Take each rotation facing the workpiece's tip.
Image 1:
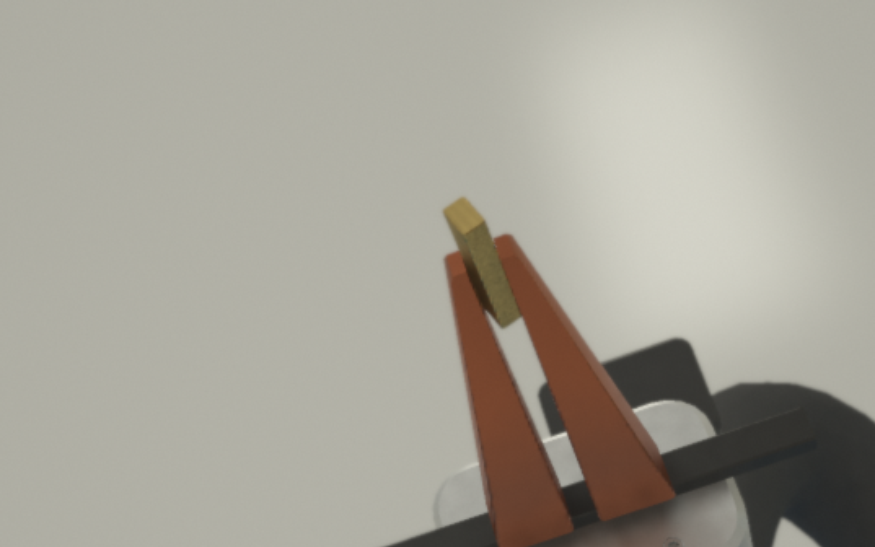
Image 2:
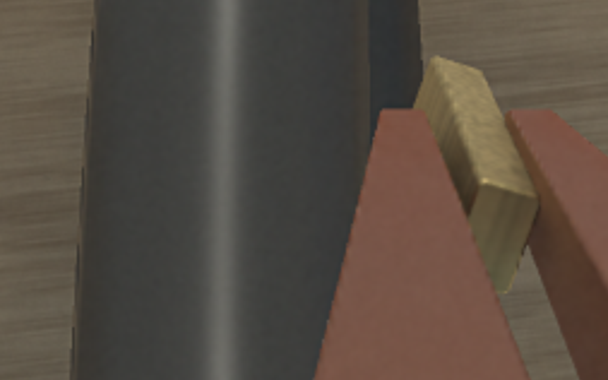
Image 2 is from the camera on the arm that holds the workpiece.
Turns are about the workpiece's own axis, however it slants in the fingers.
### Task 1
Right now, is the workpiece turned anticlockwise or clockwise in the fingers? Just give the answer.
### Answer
anticlockwise
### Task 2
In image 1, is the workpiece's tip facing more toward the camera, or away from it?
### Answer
toward
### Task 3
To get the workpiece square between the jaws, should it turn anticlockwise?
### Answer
no
